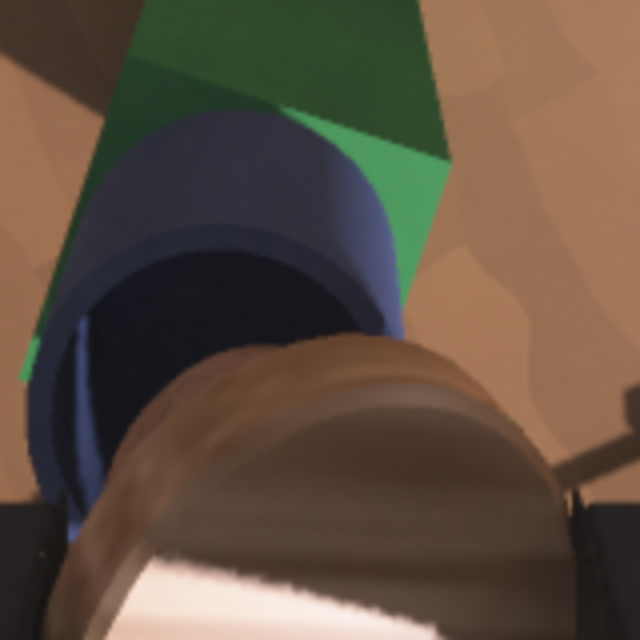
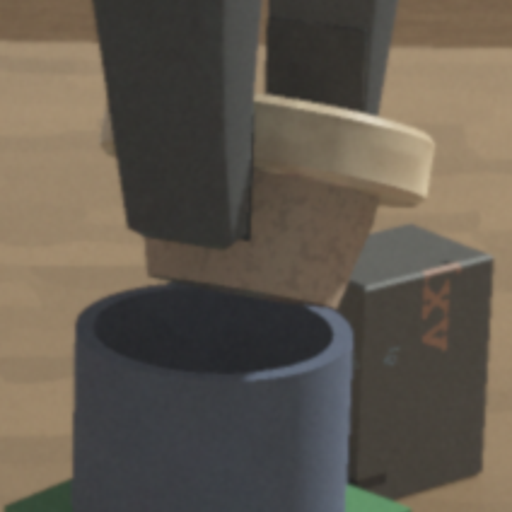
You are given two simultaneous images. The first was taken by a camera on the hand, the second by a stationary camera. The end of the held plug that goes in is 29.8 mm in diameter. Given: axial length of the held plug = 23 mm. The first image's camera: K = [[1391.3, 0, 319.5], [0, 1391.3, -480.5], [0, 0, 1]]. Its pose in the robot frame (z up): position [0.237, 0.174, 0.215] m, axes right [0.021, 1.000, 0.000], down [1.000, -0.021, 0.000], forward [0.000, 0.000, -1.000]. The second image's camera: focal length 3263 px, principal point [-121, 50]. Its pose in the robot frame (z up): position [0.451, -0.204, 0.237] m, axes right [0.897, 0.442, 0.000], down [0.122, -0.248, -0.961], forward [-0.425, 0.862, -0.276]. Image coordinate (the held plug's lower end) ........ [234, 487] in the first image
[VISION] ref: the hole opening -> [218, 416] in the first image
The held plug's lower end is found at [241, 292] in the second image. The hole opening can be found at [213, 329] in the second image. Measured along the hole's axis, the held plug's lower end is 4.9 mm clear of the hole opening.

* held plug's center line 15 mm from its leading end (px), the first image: [301, 609]
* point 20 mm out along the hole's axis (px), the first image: [199, 585]
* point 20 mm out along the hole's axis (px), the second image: [217, 179]
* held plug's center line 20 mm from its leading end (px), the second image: [267, 136]
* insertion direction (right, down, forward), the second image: [0.00, 0.96, 0.28]
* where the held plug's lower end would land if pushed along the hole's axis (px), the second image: [240, 328]
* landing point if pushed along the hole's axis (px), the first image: [237, 449]
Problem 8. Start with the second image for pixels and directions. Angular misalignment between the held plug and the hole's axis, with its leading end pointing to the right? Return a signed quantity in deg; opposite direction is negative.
-8
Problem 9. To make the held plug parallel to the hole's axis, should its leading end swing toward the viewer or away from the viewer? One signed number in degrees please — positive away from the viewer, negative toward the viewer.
22
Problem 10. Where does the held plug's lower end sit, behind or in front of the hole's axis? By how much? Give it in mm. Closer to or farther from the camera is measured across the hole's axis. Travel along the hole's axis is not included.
behind, 0.6 mm
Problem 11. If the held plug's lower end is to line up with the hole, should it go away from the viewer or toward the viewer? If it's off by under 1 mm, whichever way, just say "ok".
ok
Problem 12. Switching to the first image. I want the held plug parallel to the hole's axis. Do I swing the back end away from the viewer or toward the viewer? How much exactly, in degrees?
away, 3°
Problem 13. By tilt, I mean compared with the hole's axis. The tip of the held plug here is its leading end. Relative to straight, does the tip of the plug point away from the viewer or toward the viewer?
away
